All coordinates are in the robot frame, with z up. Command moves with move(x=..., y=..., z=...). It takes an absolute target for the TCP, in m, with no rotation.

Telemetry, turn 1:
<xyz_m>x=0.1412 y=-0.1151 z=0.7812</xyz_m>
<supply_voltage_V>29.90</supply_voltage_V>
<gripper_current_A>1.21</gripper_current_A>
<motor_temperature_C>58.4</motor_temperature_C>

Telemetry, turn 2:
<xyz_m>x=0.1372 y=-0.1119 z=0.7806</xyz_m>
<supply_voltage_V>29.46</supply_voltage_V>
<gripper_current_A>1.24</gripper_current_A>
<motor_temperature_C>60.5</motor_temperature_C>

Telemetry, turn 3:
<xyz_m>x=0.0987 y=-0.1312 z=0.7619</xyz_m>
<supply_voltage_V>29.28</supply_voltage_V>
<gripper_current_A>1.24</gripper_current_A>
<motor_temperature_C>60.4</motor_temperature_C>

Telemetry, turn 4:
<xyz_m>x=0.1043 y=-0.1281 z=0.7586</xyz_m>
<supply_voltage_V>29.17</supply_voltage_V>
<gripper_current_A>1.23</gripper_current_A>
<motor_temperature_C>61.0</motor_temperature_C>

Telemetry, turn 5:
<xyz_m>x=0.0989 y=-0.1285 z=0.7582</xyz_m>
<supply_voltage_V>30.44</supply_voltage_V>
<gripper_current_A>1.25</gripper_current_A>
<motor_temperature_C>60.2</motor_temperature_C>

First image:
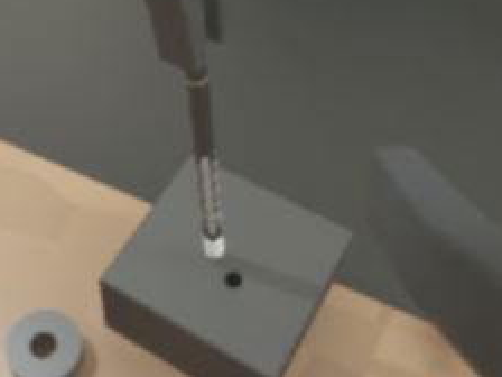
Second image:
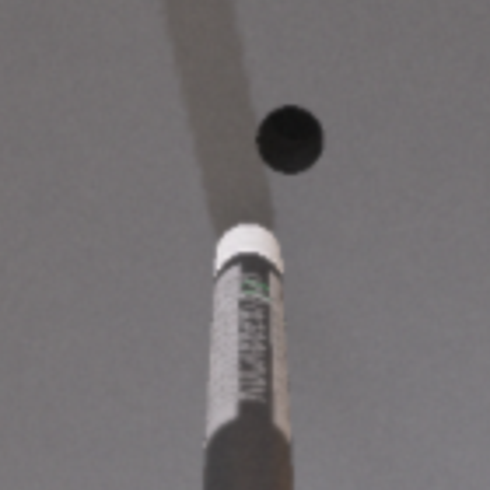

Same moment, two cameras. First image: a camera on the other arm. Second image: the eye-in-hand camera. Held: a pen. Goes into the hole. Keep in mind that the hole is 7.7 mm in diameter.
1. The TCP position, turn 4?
x=0.1043 y=-0.1281 z=0.7586
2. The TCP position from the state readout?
x=0.0989 y=-0.1285 z=0.7582
